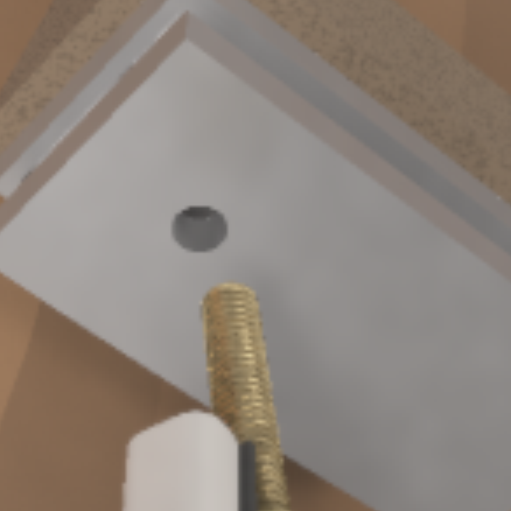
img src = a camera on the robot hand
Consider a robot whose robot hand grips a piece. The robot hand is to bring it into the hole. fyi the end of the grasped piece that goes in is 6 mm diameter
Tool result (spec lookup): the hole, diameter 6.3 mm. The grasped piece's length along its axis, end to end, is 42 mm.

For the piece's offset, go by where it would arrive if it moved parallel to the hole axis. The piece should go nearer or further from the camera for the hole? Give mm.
Further, 1.4 mm.
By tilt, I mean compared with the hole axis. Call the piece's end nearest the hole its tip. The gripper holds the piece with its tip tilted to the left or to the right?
The tip is tilted to the left.
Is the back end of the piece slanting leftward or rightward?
It slants rightward.
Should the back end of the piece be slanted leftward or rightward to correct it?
It should be slanted leftward.
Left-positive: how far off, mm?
-3.1 mm
